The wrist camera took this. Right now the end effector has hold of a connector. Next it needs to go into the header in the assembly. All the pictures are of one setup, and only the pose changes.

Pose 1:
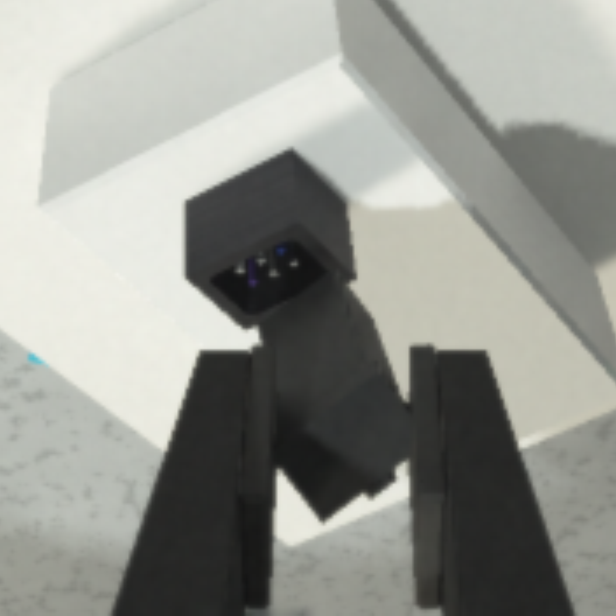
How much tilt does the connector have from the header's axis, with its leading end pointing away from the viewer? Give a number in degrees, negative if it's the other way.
27.6
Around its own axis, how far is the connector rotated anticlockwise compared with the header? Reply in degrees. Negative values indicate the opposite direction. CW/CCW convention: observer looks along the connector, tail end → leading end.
0.3
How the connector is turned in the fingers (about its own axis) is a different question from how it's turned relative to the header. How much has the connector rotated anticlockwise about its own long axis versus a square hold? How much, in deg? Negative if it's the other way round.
34.6
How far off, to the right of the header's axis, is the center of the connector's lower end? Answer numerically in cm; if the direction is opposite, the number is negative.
0.41

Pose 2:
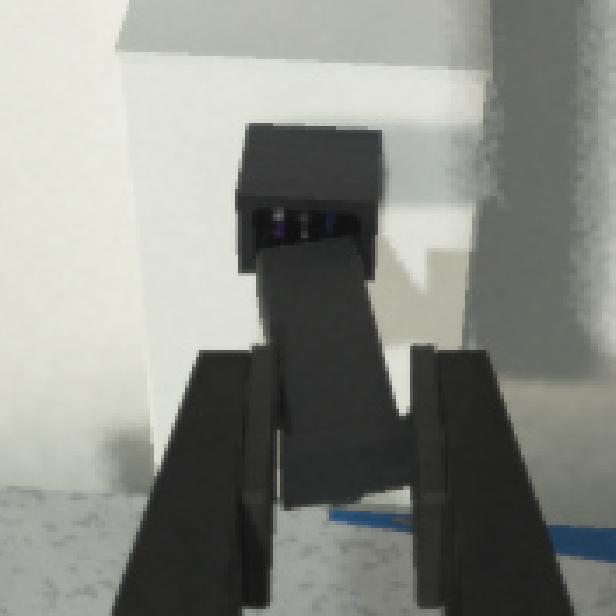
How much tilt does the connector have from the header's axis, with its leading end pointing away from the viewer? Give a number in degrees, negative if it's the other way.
-1.2
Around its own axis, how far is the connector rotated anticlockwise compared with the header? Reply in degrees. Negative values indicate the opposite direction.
-0.8
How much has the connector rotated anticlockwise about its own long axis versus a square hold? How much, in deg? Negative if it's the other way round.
-1.8

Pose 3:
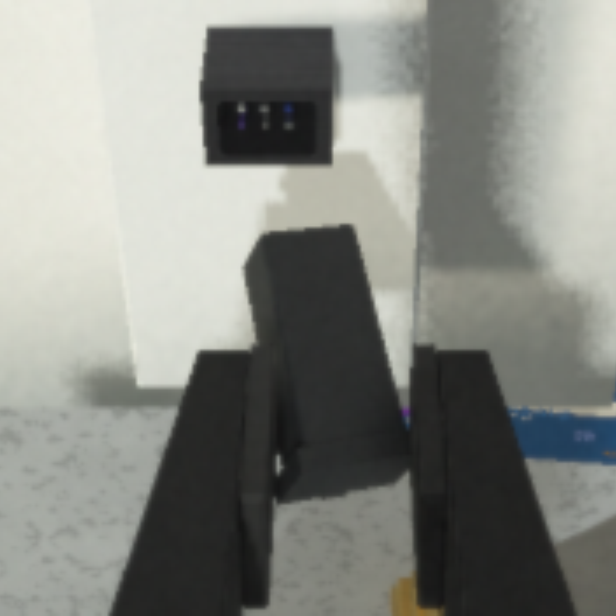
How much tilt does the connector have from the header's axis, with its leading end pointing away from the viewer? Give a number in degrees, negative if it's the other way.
-14.7
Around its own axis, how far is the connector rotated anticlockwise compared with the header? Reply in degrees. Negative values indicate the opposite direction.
-15.6
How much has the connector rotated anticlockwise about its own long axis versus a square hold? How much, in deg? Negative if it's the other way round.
-17.5
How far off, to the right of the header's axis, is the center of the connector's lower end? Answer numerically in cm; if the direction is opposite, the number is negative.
0.36

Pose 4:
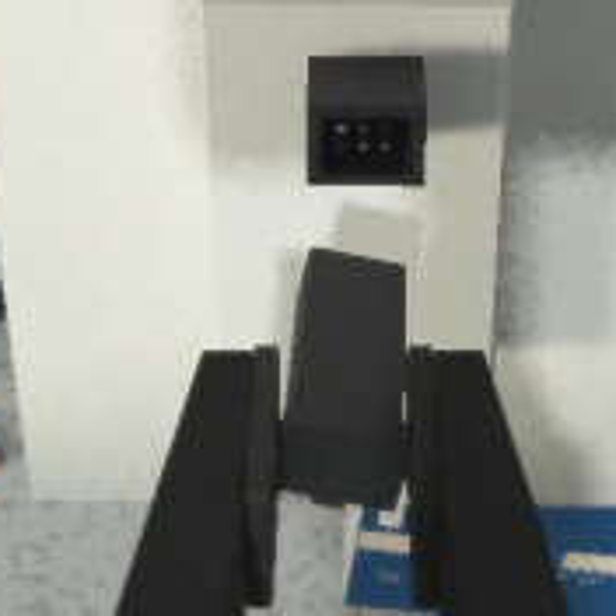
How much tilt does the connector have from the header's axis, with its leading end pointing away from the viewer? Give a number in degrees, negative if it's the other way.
-0.1
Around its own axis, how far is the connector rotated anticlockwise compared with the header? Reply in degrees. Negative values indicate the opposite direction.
-12.2
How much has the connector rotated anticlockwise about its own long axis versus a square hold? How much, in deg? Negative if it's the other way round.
-12.2
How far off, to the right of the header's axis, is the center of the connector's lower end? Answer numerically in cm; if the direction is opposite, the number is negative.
-0.16
